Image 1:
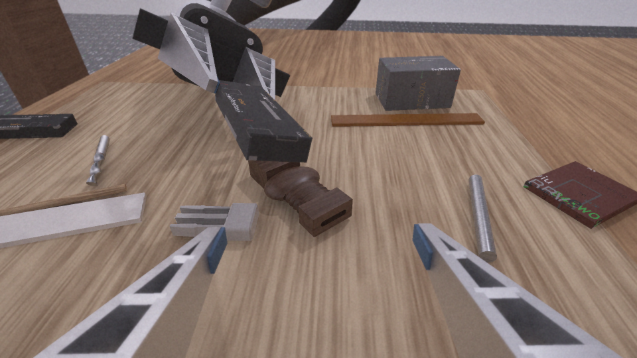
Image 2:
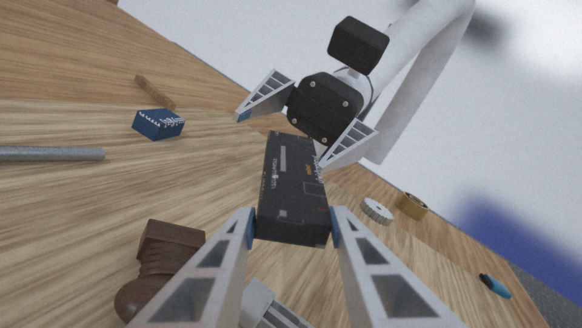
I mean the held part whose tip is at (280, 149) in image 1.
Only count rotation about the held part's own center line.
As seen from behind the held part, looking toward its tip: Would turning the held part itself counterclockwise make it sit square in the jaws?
Yes
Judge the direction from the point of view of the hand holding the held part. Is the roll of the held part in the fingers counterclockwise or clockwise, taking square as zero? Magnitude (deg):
Clockwise, 13°
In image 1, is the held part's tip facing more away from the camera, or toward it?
Toward
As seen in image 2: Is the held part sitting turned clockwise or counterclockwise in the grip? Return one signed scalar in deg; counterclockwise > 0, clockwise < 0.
-13
